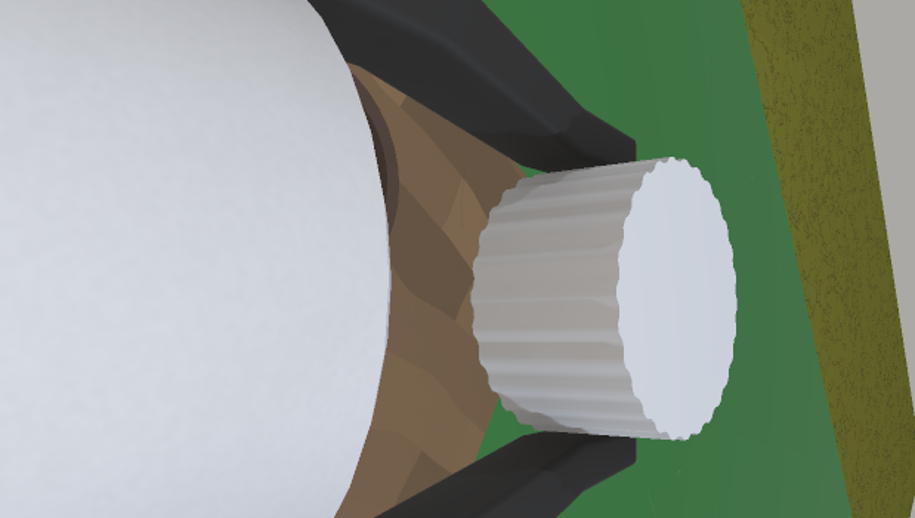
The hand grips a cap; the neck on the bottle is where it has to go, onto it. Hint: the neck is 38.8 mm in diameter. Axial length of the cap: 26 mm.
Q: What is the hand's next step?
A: Shift the cap 25.2 mm toward the top of the picture and 29.6 mm toward the viewer. Then push it straight on.
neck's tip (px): (311, 167)
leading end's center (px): (553, 302)
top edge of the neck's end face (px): (298, 46)
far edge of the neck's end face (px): (398, 169)
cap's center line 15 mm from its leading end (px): (627, 300)
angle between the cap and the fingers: 91°
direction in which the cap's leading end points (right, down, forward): [-0.85, 0.01, 0.52]
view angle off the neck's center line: 39°
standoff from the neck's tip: 23.4 mm
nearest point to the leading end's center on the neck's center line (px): (419, 150)
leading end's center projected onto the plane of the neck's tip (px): (453, 304)
